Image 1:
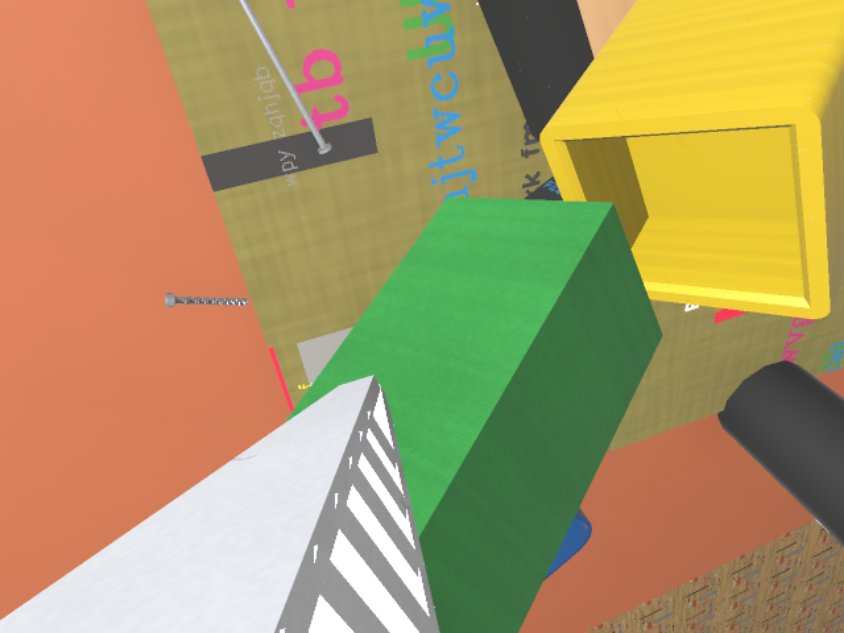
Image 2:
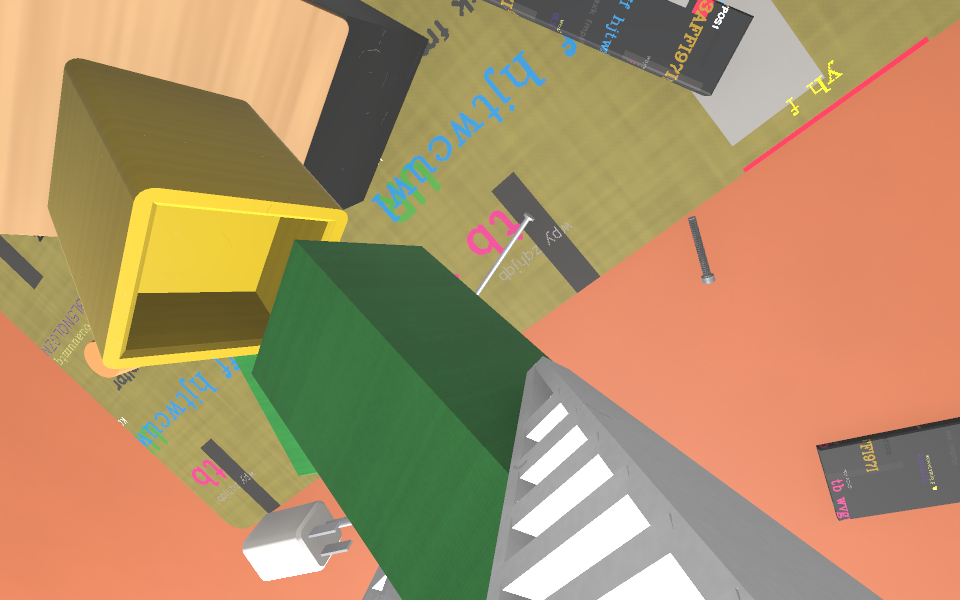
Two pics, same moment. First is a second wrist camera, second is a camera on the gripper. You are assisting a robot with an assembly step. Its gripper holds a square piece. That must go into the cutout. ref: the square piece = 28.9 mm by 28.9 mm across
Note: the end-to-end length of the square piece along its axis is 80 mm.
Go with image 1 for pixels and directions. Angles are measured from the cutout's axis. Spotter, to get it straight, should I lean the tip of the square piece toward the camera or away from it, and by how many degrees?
Away from the camera, 3.5°
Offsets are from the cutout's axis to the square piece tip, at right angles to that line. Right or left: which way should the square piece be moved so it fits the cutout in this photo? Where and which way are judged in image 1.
right
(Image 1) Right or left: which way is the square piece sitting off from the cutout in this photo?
left
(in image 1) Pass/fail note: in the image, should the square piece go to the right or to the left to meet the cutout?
To the right
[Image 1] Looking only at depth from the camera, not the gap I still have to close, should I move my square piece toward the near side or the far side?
Toward the near side.
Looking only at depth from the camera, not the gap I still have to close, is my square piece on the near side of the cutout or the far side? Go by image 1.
It's on the far side.
